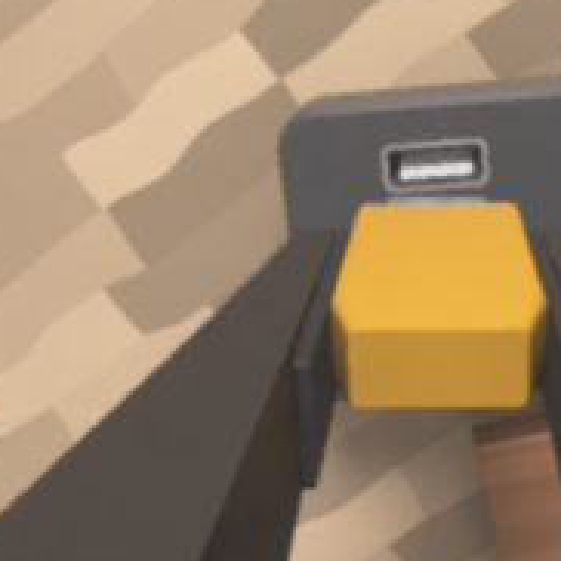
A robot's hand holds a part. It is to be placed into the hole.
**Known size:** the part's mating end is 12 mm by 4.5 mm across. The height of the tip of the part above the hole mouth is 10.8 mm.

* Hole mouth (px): (435, 165)
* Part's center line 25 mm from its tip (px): (438, 271)
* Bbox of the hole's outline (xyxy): [386, 142, 484, 188]
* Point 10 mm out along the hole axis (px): (435, 181)
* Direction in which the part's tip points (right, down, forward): [-0.01, -0.20, 0.98]
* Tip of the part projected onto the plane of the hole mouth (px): (438, 195)
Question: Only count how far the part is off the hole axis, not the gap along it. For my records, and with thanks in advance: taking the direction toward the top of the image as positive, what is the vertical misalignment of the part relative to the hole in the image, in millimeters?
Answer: -4.1 mm
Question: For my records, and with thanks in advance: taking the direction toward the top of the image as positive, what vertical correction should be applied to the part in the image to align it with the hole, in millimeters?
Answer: +4.1 mm
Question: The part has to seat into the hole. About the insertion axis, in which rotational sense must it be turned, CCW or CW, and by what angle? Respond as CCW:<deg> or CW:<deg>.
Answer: CCW:4.7
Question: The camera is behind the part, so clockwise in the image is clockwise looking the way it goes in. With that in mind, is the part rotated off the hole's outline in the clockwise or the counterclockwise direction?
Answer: It's rotated off in the clockwise direction.
